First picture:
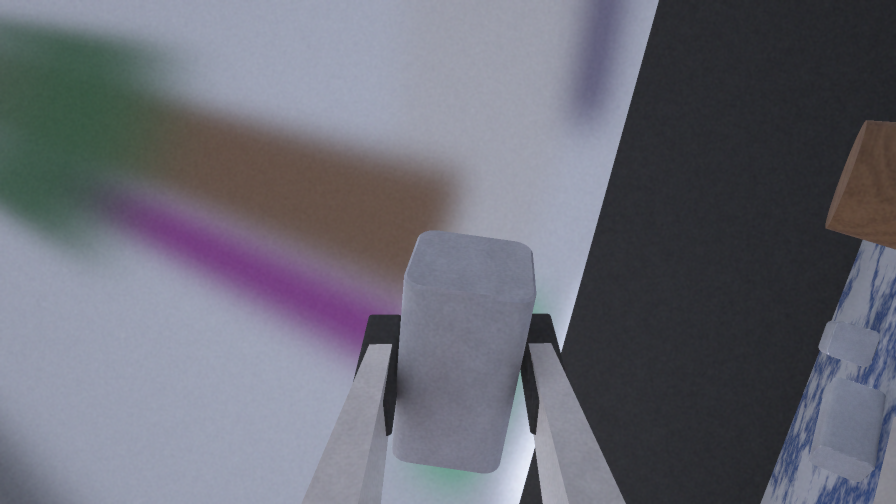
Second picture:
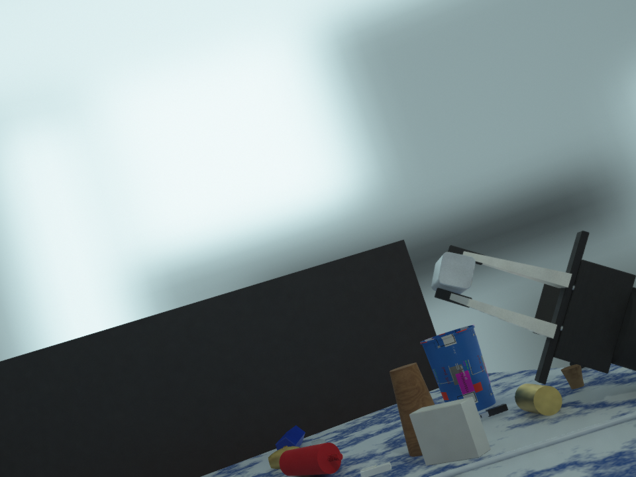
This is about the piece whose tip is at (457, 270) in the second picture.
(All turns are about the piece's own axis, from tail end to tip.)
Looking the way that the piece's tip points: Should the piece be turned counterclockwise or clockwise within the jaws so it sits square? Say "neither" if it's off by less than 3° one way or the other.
Counterclockwise

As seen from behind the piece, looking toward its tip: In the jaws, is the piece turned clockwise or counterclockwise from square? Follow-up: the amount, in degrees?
5.4° clockwise
